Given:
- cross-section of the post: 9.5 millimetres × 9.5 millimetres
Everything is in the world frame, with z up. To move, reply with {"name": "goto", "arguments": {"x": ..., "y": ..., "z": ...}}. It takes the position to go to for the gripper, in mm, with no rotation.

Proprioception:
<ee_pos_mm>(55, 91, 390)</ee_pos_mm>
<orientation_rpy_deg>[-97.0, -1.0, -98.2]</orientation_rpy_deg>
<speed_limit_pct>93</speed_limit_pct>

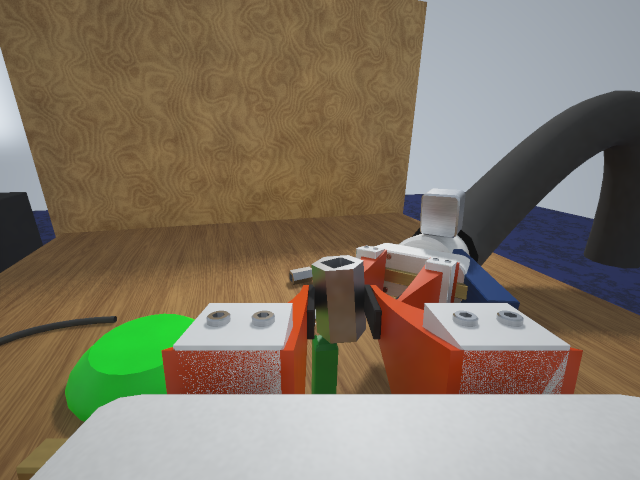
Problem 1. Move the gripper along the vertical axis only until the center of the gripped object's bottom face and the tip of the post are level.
{"name": "goto", "arguments": {"x": 55, "y": 91, "z": 386}}

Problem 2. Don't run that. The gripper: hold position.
{"name": "goto", "arguments": {"x": 55, "y": 91, "z": 390}}
